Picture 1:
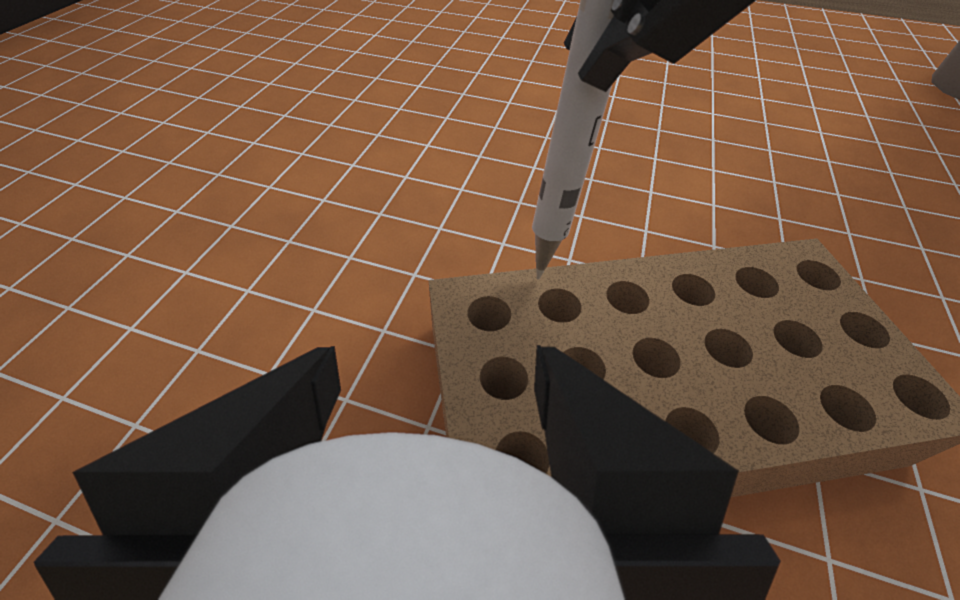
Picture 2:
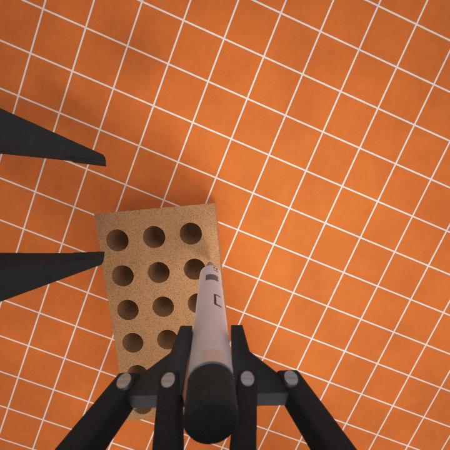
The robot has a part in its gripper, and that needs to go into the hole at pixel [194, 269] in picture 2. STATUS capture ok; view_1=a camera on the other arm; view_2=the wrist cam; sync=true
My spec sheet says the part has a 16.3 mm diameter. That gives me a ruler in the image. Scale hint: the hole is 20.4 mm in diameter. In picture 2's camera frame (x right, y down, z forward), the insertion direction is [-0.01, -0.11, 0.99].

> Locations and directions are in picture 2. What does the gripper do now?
Tilt the part's back end 5° left, pivoting on its leading end. Move the part 11.3 mm left and 12.6 mm away from the camera. Then slide it straight in.
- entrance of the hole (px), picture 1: (559, 305)
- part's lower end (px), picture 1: (538, 278)
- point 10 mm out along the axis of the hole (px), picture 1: (563, 291)
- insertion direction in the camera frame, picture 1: [-0.02, 0.63, 0.78]
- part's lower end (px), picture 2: (210, 261)
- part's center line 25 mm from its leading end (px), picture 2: (210, 272)
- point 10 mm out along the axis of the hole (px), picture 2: (193, 273)
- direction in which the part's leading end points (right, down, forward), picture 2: [-0.08, -0.17, 0.98]
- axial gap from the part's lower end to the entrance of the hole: 2.7 mm
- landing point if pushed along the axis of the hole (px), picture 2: (210, 260)
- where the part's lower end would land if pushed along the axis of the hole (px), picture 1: (537, 282)

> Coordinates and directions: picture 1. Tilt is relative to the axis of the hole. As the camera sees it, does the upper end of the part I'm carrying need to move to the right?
No

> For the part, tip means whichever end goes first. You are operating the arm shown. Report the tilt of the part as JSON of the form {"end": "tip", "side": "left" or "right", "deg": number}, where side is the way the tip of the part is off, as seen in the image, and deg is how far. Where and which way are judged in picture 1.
{"end": "tip", "side": "left", "deg": 2}
